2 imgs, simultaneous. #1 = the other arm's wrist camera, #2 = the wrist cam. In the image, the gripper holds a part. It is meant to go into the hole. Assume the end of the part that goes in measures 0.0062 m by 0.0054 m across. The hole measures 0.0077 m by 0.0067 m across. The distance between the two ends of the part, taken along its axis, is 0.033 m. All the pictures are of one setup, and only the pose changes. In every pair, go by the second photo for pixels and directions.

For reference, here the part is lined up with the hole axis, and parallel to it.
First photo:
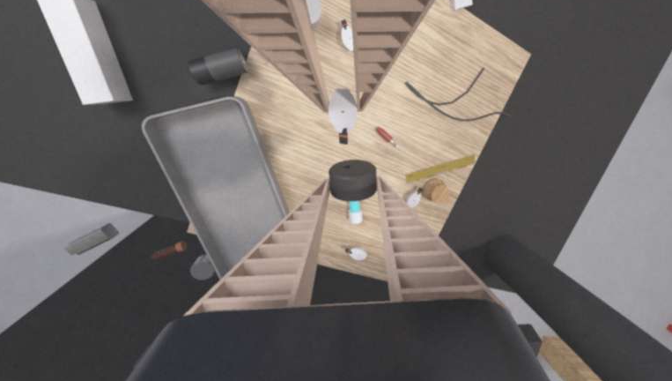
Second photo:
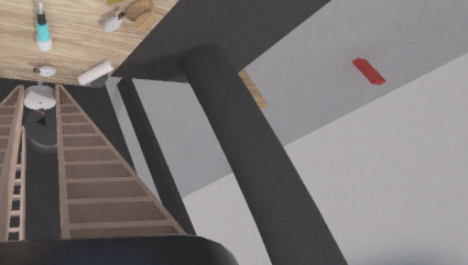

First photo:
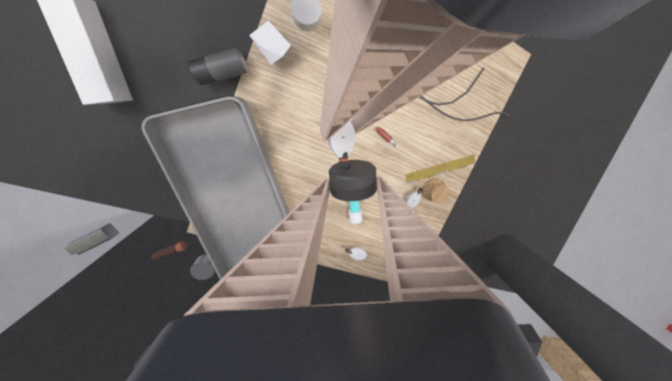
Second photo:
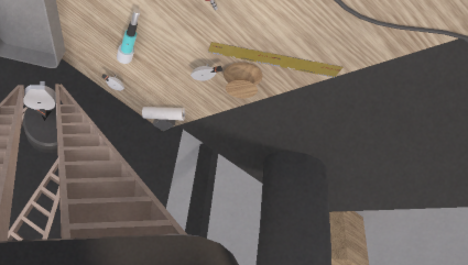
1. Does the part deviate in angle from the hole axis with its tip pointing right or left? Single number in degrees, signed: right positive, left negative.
2
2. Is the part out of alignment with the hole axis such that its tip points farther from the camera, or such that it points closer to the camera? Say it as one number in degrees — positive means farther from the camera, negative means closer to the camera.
-1
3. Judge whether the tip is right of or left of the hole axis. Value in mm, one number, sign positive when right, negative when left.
-1.0
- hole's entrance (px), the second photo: (45, 114)

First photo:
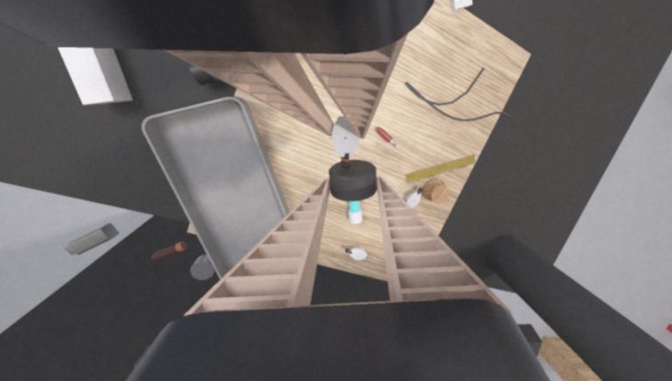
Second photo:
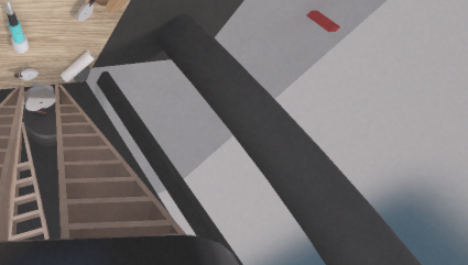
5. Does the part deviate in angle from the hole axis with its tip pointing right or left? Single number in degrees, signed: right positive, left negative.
-2
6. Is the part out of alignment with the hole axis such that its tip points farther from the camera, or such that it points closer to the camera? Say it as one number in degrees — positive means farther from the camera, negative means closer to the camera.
2
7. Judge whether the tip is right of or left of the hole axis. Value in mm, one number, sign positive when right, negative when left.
0.1
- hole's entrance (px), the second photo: (40, 111)

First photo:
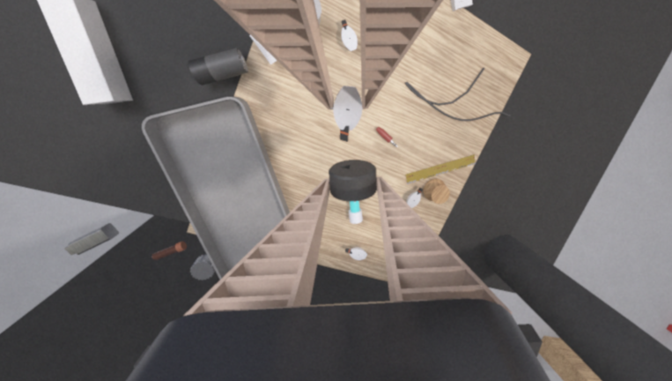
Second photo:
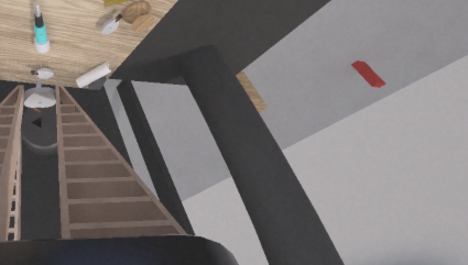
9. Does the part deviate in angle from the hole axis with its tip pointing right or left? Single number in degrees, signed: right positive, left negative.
-7
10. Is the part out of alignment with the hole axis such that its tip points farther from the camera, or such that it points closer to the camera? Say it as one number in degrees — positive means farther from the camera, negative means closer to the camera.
6
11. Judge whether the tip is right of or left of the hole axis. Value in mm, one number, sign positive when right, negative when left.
0.2
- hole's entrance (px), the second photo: (37, 122)

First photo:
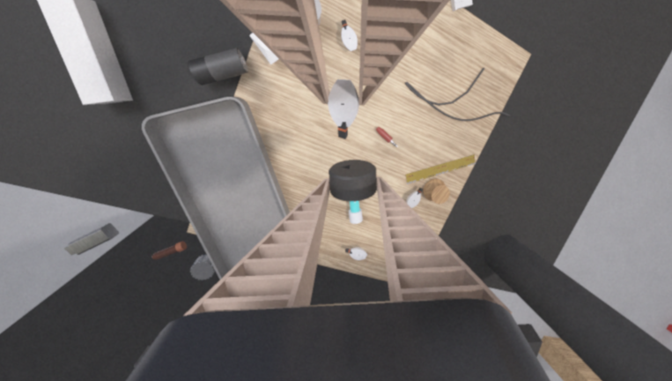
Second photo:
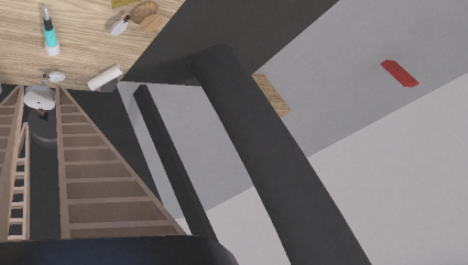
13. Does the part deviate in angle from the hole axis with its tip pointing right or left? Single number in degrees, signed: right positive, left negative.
-3
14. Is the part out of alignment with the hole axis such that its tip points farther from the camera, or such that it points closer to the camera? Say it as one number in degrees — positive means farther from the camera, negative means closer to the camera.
3
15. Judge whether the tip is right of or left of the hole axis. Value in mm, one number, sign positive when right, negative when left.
-1.3
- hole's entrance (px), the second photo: (44, 116)
